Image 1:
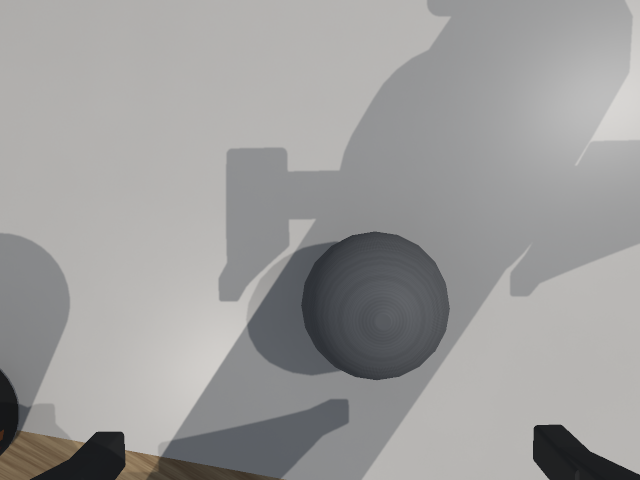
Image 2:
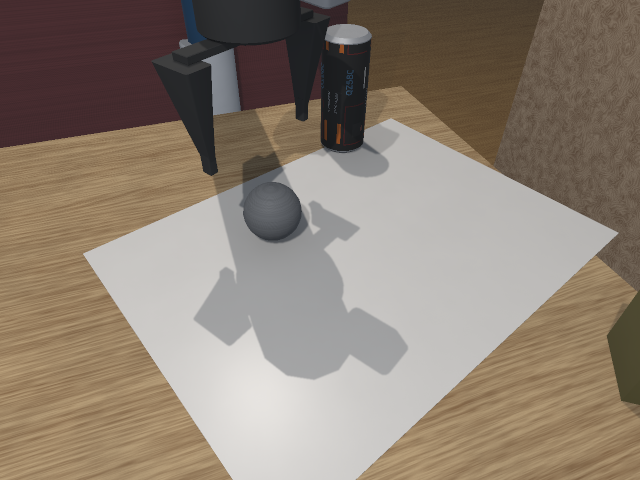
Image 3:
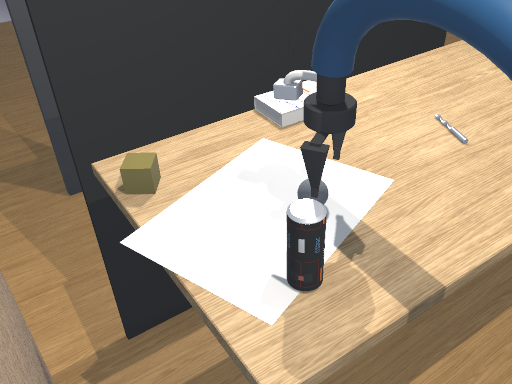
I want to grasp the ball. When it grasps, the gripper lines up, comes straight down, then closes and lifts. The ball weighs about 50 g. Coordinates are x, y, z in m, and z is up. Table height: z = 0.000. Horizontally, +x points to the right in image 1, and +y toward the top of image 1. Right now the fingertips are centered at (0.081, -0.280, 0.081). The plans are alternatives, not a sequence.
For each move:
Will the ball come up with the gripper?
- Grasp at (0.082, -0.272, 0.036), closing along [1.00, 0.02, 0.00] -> No
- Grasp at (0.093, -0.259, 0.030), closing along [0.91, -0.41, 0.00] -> Yes
